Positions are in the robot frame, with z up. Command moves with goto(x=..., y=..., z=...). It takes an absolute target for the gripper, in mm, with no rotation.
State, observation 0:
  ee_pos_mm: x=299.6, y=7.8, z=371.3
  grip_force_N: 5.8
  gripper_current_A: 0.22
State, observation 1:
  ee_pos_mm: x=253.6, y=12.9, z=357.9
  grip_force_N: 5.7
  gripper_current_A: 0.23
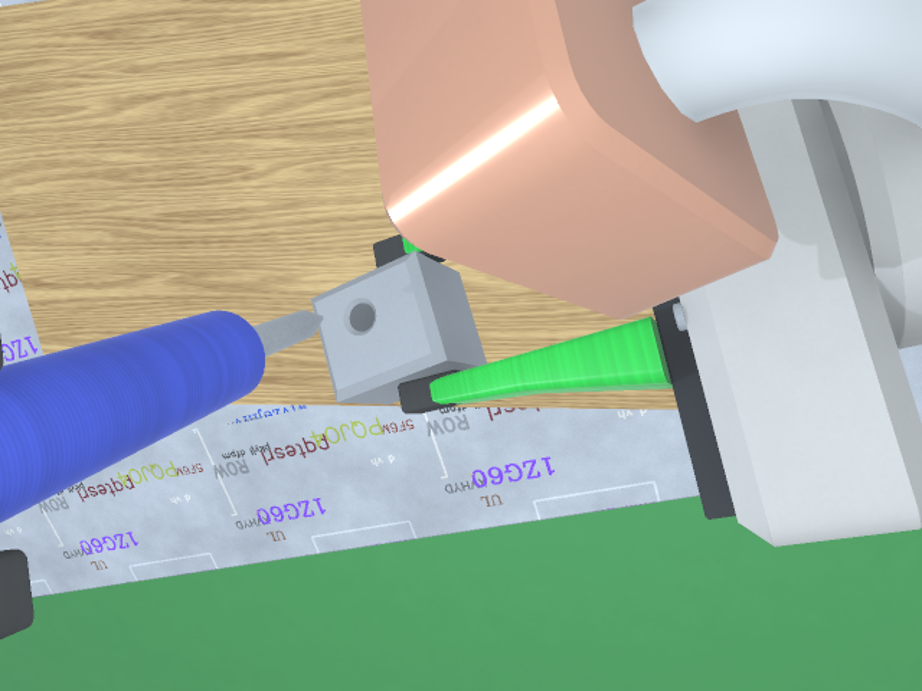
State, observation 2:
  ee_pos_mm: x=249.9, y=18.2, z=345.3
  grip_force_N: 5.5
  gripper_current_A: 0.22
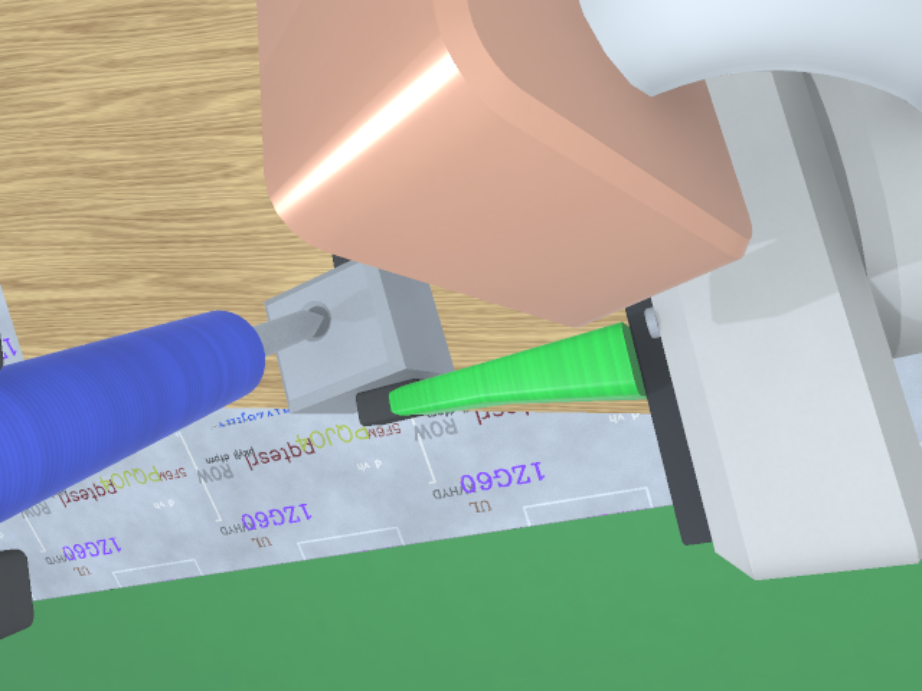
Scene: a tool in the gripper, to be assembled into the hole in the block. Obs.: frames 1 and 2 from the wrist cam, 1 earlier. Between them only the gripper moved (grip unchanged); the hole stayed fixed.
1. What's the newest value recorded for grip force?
5.5 N
